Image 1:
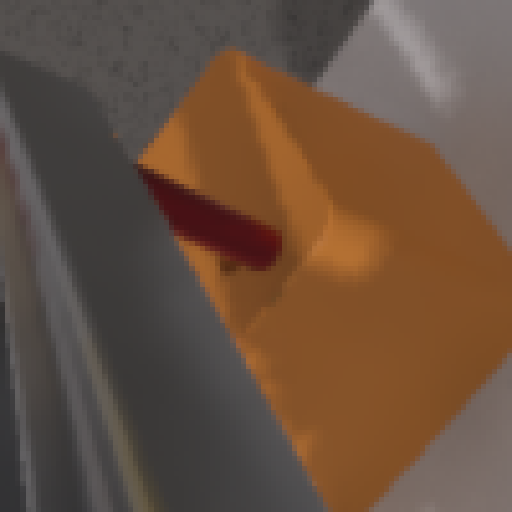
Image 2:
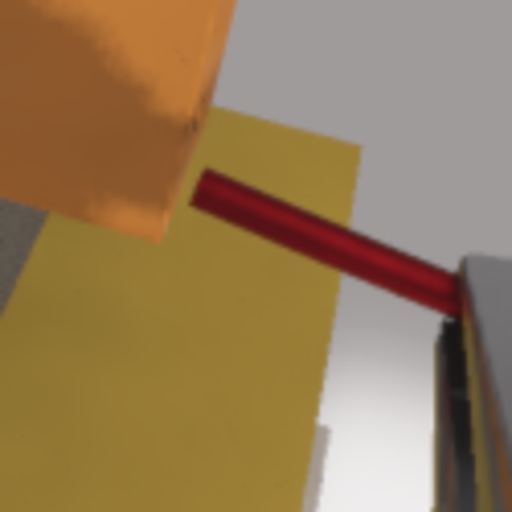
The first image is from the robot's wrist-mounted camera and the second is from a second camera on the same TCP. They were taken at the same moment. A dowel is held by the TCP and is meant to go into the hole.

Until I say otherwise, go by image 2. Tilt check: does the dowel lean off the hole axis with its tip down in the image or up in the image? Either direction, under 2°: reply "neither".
up
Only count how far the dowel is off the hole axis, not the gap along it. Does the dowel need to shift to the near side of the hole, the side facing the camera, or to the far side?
far
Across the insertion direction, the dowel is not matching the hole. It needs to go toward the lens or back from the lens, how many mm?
Back from the lens, 4.1 mm.
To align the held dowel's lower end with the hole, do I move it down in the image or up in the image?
up
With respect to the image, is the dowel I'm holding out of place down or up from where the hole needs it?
down
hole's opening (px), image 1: (233, 251)
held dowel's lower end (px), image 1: (264, 249)
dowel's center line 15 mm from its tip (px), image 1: (182, 211)
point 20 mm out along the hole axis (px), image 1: (110, 201)
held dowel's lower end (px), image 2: (197, 186)
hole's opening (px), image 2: (196, 117)
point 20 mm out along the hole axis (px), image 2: (340, 156)
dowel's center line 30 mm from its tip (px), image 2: (409, 277)
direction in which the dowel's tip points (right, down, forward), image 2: [-0.91, -0.38, 0.15]
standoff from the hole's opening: 2.7 mm
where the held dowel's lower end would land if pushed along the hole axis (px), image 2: (177, 180)
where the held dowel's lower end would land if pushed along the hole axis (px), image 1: (280, 256)
